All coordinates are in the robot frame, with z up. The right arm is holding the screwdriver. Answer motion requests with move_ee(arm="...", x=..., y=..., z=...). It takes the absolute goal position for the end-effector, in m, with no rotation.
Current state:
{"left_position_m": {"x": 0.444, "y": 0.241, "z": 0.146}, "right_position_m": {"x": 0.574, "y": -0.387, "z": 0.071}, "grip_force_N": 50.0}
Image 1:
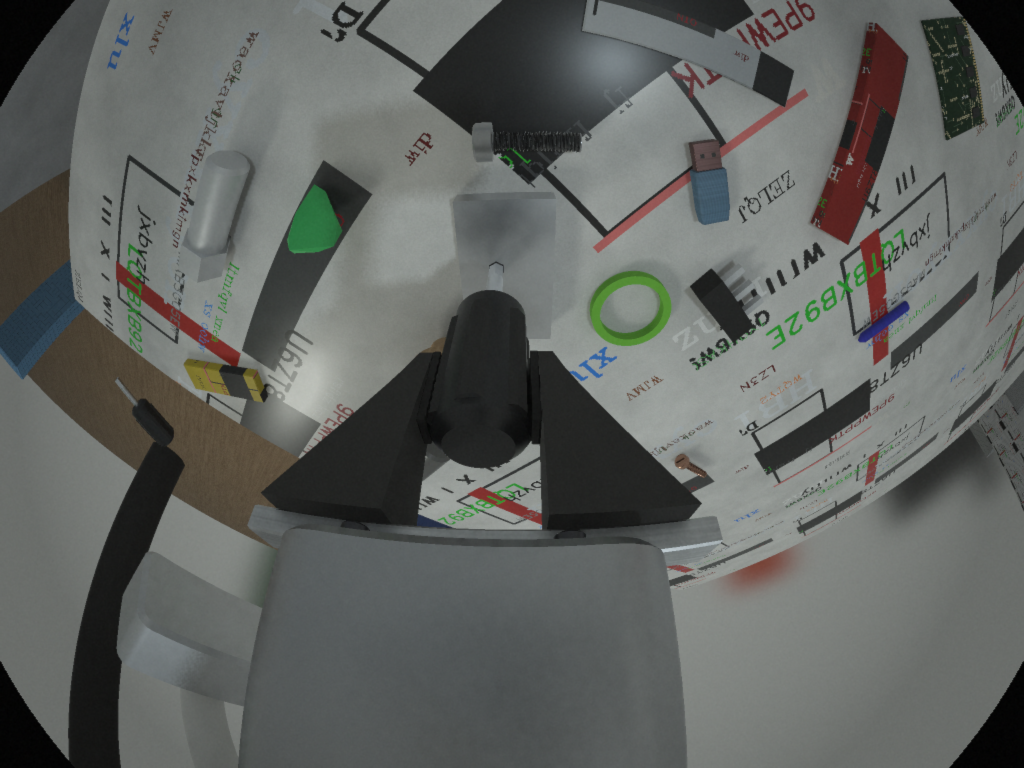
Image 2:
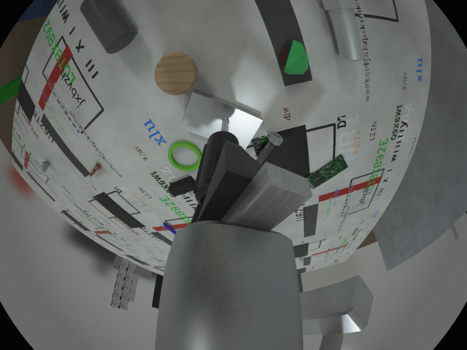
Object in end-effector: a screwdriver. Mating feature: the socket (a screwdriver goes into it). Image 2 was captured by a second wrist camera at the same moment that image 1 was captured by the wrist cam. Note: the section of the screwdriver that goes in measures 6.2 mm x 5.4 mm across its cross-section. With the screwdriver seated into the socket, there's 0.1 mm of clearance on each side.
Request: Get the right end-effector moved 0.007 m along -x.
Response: move_ee(arm="right", x=0.567, y=-0.387, z=0.071)
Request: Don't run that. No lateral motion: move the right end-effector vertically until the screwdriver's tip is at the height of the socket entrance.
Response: move_ee(arm="right", x=0.574, y=-0.387, z=0.071)
